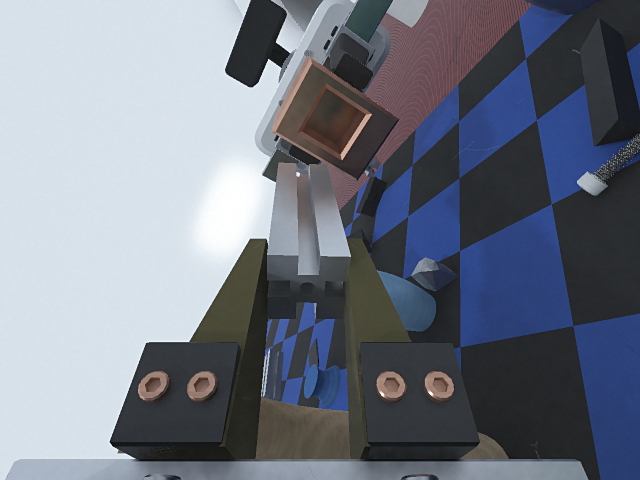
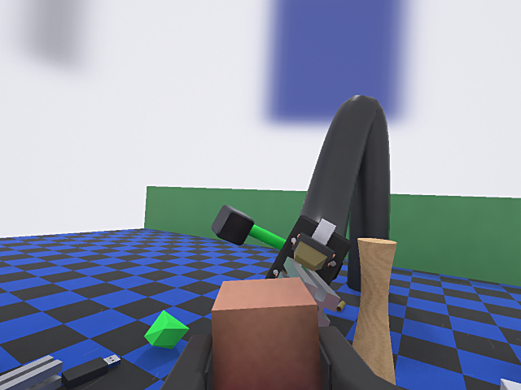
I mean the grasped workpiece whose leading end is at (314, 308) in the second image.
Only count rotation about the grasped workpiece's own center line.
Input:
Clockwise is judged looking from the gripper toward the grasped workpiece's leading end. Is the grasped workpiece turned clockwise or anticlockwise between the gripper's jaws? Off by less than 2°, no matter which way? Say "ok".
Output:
Clockwise
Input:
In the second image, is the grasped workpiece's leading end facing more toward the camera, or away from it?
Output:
Toward
